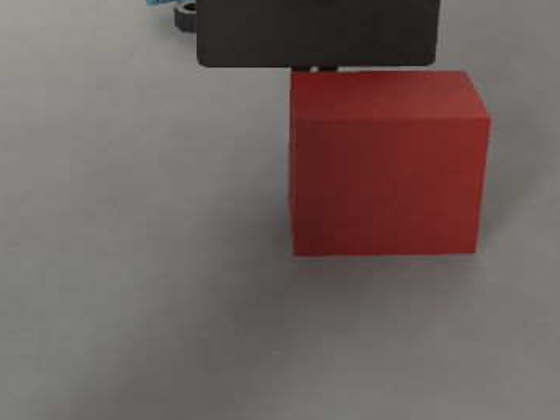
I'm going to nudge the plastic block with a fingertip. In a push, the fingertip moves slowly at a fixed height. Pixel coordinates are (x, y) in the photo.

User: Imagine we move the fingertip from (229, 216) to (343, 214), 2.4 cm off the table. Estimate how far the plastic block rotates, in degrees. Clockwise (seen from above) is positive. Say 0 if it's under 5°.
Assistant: -19

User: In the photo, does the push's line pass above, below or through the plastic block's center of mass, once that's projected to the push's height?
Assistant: Below it

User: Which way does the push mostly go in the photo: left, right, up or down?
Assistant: right
